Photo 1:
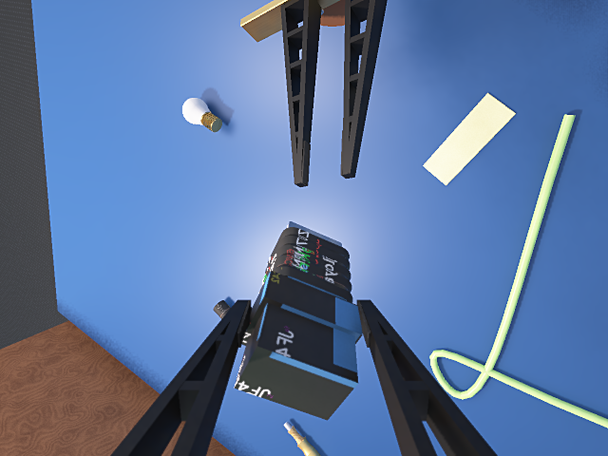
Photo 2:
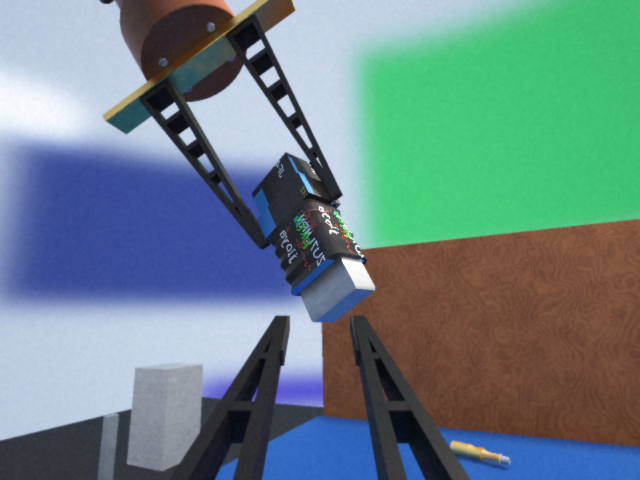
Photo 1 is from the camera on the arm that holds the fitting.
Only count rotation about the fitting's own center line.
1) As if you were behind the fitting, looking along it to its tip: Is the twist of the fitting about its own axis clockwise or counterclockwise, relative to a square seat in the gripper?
clockwise
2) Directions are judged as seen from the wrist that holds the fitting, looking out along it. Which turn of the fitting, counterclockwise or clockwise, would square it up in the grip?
counterclockwise
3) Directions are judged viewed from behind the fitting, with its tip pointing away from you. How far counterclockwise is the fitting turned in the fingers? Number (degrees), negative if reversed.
-24
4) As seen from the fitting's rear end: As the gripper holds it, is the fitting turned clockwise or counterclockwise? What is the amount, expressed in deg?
clockwise, 24°
